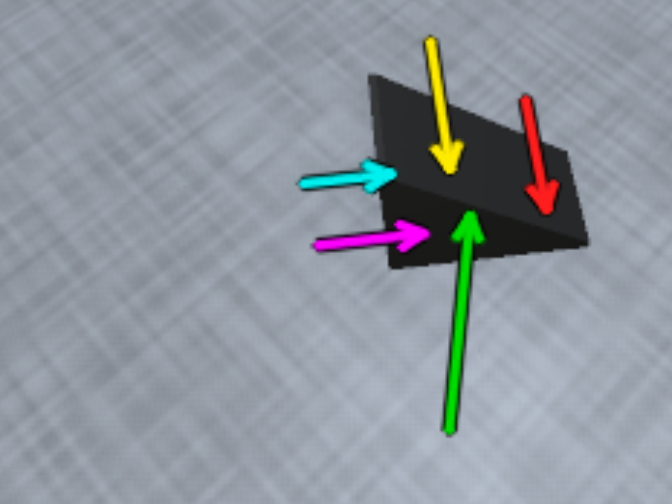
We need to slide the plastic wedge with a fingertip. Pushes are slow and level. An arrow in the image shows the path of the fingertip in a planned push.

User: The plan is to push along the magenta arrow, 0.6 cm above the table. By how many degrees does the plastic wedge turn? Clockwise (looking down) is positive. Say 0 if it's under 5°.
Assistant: -19
